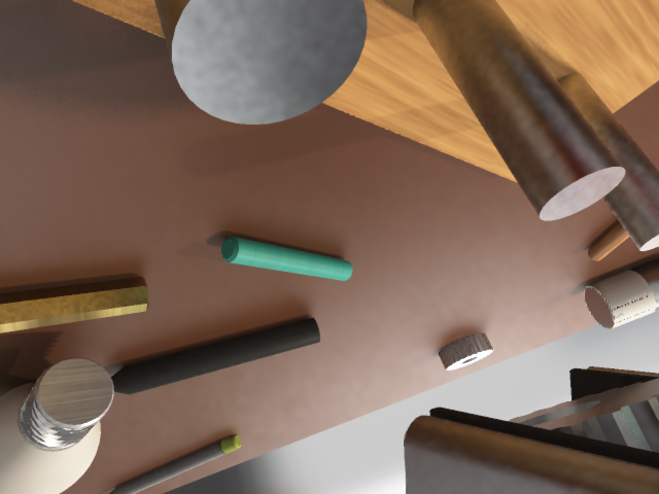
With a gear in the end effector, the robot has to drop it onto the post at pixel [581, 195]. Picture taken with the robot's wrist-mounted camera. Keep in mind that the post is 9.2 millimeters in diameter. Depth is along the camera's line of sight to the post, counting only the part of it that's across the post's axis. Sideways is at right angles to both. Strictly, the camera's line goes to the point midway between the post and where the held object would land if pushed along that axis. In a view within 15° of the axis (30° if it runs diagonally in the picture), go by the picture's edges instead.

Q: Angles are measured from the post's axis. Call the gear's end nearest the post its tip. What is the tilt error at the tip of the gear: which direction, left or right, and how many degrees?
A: Right, 5°

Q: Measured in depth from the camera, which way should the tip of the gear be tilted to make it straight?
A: Away from the camera

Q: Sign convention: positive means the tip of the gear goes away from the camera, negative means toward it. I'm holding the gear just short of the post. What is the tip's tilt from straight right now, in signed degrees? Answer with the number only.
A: -4

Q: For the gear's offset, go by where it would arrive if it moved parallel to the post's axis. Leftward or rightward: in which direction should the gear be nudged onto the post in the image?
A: Rightward

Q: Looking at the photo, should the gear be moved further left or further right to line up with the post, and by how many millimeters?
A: Further right, 15 mm

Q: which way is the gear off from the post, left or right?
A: left

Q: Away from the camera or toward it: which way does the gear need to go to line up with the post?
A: toward

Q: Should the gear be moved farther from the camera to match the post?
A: No
